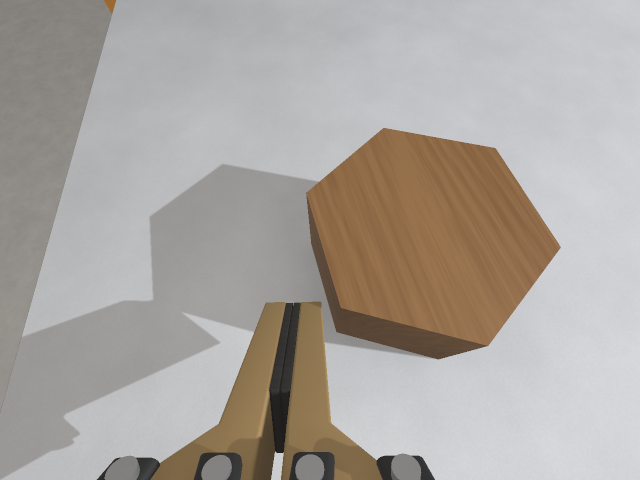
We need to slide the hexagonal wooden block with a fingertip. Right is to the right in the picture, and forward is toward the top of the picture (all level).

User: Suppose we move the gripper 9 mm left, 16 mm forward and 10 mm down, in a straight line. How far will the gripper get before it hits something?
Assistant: All the way

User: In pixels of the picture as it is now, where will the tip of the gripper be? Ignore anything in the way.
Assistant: (274, 288)

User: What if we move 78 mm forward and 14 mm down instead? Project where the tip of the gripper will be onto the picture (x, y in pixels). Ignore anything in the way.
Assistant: (302, 164)

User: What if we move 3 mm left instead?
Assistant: (284, 327)

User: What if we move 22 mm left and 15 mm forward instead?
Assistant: (233, 283)
